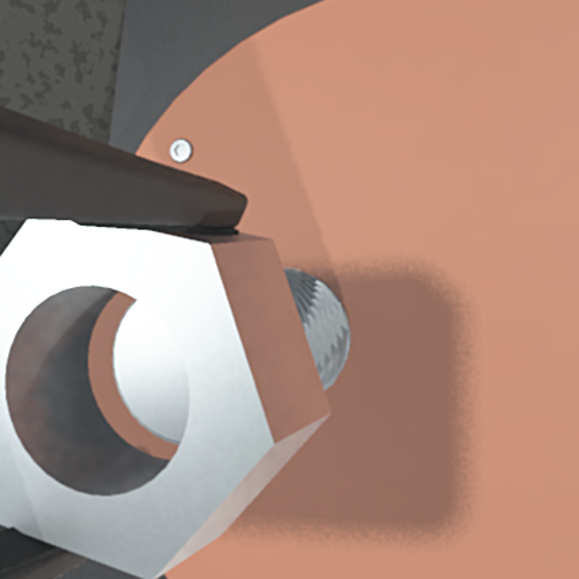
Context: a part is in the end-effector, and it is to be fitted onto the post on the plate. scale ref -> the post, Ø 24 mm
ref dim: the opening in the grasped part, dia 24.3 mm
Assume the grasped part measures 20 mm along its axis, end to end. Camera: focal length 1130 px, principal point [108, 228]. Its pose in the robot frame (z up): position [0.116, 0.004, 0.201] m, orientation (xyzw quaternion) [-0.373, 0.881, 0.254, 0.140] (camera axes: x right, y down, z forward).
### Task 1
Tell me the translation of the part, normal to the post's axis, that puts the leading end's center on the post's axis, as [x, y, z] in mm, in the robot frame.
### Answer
[0.0, 0.0, 0.0]
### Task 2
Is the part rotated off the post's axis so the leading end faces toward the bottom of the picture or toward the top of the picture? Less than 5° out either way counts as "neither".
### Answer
neither
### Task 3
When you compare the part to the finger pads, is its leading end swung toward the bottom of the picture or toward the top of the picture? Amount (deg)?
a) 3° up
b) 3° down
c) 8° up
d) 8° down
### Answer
a
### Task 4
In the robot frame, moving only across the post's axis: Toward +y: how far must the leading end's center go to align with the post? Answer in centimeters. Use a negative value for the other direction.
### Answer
0.00
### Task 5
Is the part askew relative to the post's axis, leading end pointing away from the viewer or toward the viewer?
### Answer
Toward
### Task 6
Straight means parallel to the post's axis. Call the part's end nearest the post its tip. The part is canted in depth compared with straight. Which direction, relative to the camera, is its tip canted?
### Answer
Toward the camera
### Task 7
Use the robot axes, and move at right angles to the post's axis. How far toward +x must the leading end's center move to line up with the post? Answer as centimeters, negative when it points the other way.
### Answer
0.00
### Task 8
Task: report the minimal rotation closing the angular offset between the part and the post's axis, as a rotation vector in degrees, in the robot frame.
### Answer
[3, -1, -1]
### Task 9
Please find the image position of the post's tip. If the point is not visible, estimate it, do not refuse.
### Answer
[187, 362]
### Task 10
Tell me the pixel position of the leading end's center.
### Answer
[169, 367]
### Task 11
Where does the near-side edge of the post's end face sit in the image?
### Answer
[261, 341]
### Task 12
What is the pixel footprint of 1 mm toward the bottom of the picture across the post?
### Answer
7.4
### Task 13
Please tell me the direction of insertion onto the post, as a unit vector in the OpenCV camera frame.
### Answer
[0.42, 0.01, 0.91]
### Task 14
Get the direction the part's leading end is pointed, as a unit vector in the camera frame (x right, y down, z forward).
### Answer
[0.47, -0.02, 0.88]
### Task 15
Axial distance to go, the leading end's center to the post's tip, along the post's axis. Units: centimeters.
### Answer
0.65 cm
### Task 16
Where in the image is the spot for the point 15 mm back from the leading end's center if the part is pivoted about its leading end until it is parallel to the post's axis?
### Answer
[122, 380]
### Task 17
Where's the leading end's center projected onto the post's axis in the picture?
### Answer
[169, 367]
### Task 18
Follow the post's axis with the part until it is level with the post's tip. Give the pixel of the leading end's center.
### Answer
[187, 362]
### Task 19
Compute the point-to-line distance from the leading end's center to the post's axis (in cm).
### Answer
0.00
